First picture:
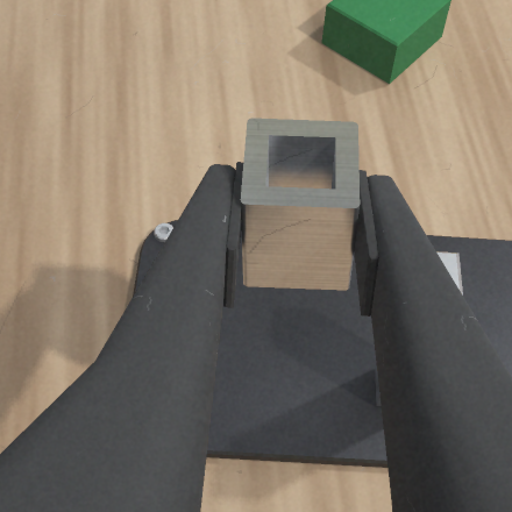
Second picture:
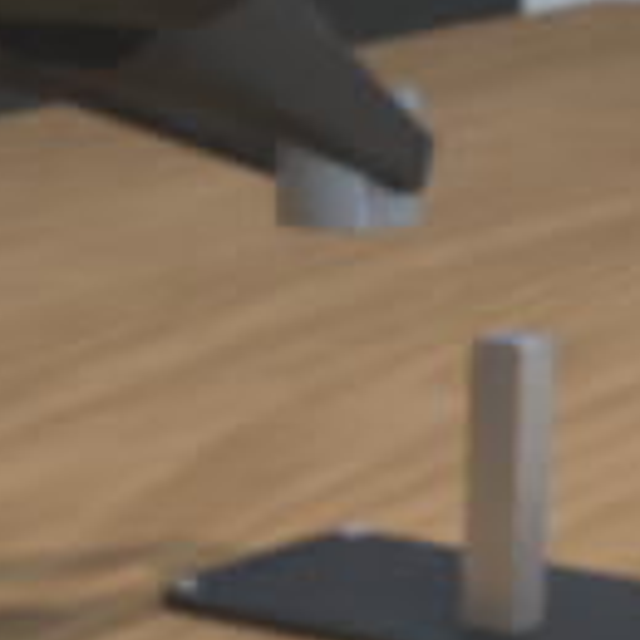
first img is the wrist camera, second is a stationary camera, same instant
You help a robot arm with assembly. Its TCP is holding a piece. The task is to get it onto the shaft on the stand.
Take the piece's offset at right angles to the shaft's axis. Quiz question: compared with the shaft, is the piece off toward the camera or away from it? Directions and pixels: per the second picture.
Away from it
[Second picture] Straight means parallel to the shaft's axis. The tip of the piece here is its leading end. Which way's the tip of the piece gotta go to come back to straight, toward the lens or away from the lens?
Away
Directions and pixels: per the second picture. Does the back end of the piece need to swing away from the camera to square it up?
No
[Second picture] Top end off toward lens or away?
away
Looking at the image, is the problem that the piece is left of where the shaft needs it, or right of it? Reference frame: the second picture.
It's left of it.
